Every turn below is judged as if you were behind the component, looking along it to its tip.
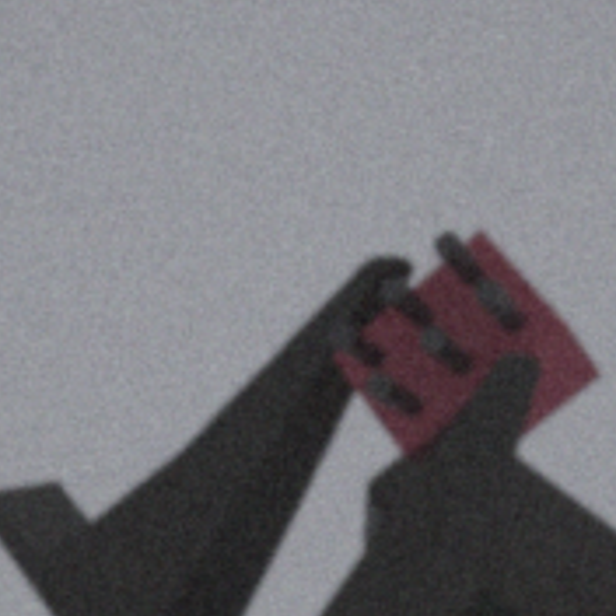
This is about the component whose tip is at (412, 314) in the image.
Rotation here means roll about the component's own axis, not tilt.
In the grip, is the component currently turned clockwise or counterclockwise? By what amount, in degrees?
counterclockwise, 11 deg
